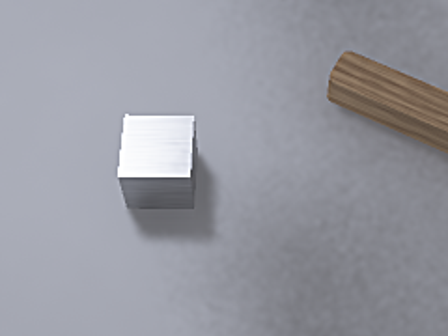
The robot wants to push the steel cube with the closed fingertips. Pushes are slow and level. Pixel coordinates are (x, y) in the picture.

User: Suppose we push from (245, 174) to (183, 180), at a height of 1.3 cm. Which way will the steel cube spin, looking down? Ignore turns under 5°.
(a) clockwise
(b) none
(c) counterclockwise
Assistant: a
